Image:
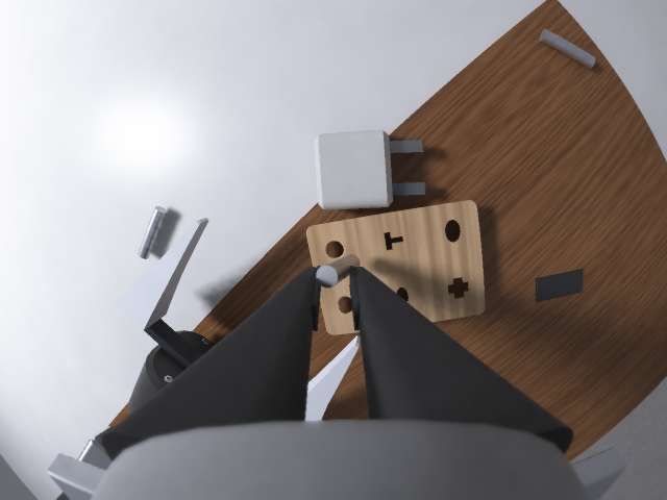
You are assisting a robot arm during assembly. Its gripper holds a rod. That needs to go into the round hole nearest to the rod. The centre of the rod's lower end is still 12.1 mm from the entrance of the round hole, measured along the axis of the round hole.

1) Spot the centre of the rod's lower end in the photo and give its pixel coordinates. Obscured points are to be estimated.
(351, 263)

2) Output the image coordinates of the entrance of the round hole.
(335, 249)

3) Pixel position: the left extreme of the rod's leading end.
(342, 262)

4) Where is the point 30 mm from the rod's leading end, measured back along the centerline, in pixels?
(333, 273)

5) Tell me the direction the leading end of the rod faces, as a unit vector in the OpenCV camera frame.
[0.31, -0.11, 0.94]

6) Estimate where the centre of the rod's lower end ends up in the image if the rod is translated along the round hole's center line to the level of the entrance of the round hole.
(353, 257)

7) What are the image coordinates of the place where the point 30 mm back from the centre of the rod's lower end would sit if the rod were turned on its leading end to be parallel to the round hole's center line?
(345, 281)

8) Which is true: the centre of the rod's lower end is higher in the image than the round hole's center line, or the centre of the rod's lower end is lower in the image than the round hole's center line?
Lower

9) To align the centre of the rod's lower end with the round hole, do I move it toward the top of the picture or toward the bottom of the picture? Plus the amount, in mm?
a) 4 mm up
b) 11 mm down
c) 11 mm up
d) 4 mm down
a

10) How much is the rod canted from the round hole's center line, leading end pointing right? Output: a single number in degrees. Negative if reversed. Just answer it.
10

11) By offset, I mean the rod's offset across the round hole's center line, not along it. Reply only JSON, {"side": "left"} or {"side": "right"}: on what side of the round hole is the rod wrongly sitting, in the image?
{"side": "right"}

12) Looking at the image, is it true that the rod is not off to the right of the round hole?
No

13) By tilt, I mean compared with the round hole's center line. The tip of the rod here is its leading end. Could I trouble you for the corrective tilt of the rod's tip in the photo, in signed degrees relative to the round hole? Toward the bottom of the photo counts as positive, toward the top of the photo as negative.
-6°

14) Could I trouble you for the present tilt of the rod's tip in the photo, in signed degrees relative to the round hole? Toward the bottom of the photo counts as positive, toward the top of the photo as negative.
+6°
